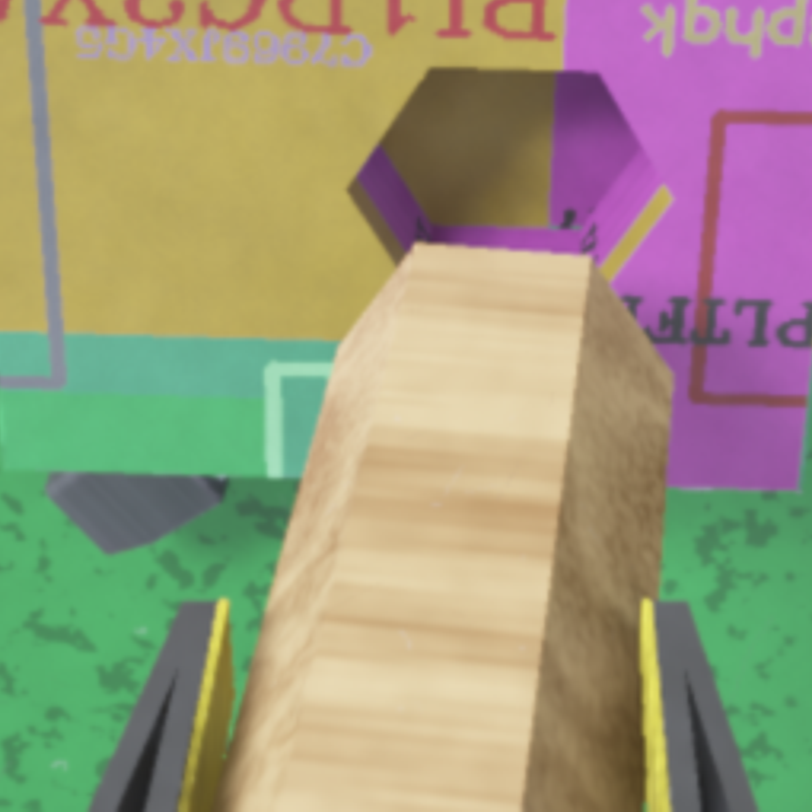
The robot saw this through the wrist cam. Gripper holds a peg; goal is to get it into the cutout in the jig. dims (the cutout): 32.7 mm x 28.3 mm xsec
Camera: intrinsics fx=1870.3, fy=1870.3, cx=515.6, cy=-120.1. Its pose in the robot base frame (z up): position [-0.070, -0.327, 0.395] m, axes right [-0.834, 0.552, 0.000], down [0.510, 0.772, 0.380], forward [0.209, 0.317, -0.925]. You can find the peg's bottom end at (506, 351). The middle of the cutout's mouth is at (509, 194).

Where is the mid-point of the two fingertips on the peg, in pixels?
(436, 648)
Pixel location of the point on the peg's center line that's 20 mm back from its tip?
(476, 524)
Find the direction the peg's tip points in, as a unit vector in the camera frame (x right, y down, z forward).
[0.12, -0.51, 0.85]
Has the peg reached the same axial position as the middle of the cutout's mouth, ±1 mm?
no
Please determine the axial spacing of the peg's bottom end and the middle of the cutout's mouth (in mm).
15.9
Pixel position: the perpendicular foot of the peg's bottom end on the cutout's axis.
(508, 287)
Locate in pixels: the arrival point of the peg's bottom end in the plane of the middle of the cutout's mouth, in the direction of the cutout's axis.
(507, 255)
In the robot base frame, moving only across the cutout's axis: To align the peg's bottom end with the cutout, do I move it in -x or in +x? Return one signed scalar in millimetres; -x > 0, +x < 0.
4.1
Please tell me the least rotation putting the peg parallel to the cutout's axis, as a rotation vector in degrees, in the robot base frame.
[3, -11, 0]
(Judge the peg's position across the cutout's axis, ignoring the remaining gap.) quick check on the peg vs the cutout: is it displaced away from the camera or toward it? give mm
away from the camera, 7.1 mm
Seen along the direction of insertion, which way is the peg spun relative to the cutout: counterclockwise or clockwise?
It's spun counterclockwise.
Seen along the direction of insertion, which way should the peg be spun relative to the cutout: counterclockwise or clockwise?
It should be spun clockwise.
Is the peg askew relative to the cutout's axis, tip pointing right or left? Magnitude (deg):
7 degrees right
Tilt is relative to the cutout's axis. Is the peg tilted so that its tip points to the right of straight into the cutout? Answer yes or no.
yes
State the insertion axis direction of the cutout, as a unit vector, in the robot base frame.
[0.00, 0.00, -1.00]
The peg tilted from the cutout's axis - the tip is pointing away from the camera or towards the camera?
towards
